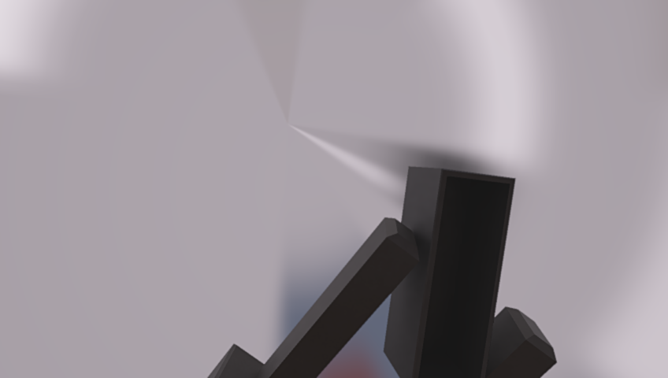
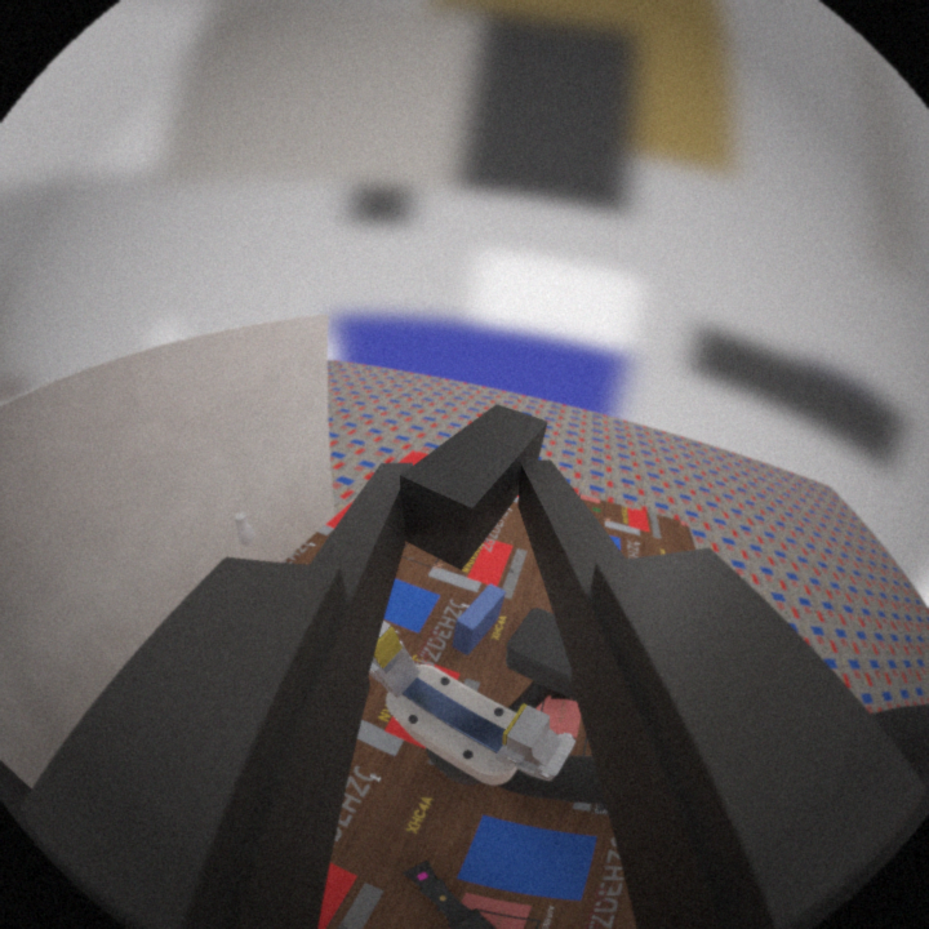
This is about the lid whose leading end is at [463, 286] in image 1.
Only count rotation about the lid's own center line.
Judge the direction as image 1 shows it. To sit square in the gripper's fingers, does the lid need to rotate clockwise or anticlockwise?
Clockwise
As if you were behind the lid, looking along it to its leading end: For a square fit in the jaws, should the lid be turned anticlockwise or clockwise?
Anticlockwise
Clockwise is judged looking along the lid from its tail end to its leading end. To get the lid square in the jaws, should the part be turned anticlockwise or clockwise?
Anticlockwise
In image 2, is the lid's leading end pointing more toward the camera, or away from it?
Away
